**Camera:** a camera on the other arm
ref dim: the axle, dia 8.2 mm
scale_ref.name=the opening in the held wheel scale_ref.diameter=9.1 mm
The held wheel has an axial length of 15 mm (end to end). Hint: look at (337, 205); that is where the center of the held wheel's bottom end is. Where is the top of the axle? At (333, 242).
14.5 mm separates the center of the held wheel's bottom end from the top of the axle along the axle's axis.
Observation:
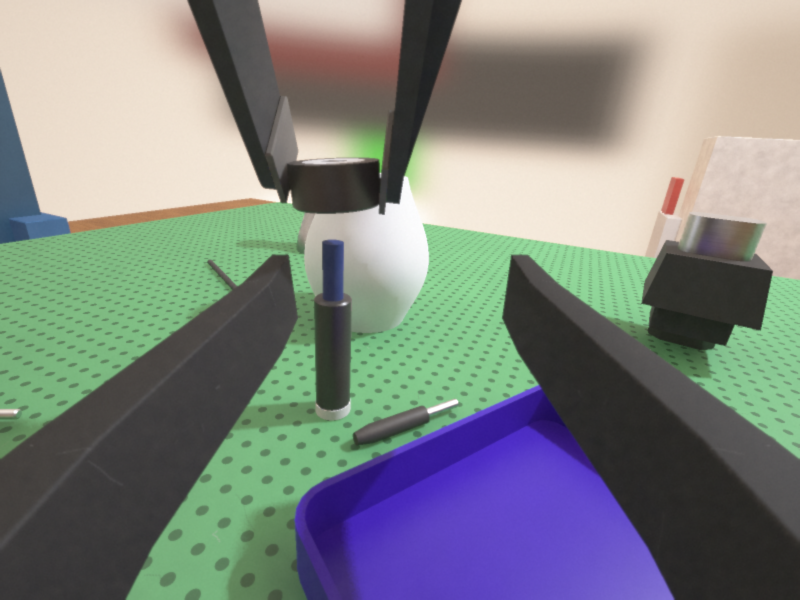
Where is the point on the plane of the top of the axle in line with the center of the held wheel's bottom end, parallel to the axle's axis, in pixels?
(337, 246)

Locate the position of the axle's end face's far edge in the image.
(333, 239)

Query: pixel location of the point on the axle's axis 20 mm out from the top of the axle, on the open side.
(332, 186)

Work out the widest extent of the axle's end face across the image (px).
22

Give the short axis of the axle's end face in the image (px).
5

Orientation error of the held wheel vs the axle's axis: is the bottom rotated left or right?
Right

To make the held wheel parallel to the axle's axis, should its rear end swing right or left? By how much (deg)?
5° right

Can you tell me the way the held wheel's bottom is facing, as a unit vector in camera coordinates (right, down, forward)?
[0.03, 0.91, 0.41]

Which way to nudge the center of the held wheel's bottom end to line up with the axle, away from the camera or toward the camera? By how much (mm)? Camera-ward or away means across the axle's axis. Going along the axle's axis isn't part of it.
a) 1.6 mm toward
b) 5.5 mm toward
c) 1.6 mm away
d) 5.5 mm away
d

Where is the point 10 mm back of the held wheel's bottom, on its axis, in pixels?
(335, 175)

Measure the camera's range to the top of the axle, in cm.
14.9 cm

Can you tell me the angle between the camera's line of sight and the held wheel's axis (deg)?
80
